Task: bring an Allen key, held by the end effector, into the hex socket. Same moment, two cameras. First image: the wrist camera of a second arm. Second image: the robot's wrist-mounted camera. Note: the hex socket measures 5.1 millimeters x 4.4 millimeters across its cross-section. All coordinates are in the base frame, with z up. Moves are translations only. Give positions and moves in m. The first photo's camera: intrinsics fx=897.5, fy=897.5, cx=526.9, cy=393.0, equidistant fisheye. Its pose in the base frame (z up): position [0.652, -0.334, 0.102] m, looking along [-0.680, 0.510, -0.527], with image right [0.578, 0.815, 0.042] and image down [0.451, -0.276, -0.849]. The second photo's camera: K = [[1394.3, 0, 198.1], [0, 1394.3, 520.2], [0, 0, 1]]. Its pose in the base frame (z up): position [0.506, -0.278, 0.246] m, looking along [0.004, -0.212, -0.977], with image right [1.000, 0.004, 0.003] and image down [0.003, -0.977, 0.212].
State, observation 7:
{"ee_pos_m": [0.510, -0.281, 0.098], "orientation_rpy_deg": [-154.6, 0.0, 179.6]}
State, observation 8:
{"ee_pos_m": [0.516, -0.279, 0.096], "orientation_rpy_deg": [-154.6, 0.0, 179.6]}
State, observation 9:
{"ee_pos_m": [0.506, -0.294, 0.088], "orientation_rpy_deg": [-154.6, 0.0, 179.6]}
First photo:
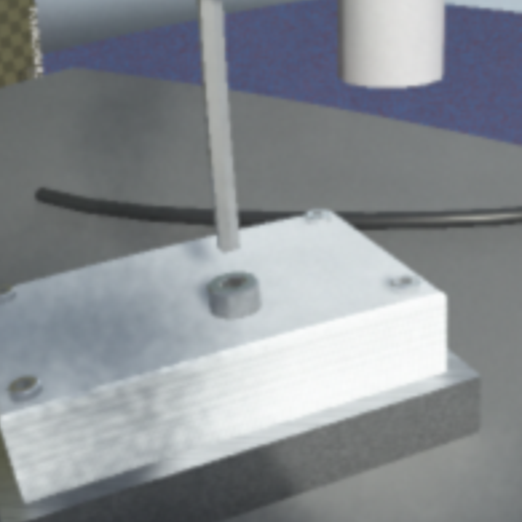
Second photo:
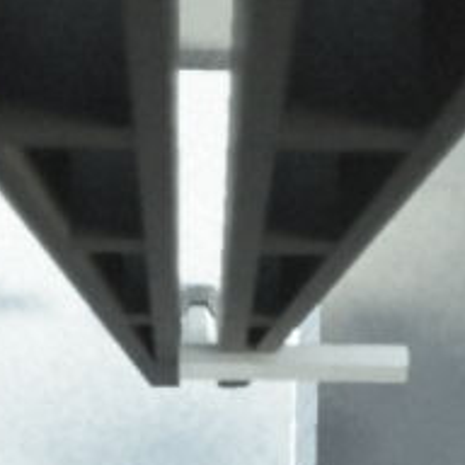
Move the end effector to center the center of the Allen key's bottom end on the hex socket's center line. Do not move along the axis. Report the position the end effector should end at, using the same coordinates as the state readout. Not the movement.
[0.506, -0.294, 0.088]
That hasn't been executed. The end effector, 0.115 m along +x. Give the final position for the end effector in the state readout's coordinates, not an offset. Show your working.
Now at [0.506, -0.294, 0.088]
Move by [0.115, 0.000, 0.000]
x: 0.506 + 0.115 = 0.621
y: -0.294 + 0.000 = -0.294
z: 0.088 + 0.000 = 0.088
Answer: [0.621, -0.294, 0.088]
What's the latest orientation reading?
[-154.6, 0.0, 179.6]
